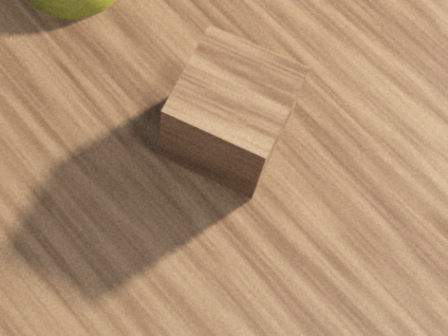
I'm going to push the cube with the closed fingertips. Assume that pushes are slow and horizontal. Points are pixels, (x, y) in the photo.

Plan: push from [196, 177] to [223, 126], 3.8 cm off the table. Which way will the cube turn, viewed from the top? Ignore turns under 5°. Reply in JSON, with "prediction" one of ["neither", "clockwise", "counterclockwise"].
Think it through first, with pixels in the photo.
In the photo, it goes mostly up.
The center of mass is at [230, 114]. Projected to the push's height, it's at [233, 103].
The push's line passes through the center of mass.
Pushing up, through the center of mass, slides it with almost no turn.
Answer: {"prediction": "neither"}
